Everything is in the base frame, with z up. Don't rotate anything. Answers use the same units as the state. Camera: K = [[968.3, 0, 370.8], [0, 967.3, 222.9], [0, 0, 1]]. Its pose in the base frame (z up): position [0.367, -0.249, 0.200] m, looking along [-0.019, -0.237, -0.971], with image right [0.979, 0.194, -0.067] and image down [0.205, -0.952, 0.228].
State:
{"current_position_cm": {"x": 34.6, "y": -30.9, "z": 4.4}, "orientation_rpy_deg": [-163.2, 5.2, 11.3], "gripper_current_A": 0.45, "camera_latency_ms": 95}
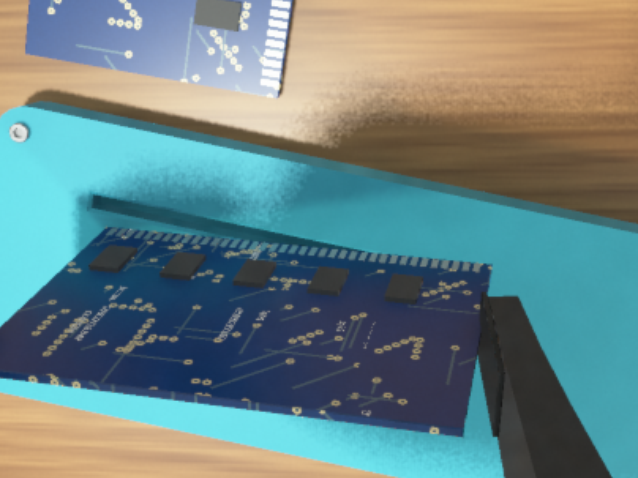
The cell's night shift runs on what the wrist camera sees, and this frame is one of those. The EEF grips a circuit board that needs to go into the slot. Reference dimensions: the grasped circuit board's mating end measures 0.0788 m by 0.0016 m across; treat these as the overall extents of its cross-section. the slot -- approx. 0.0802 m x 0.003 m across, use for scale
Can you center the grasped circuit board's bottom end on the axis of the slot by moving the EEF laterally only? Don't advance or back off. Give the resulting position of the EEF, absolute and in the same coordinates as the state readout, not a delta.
{"x": 34.3, "y": -31.0, "z": 4.4}
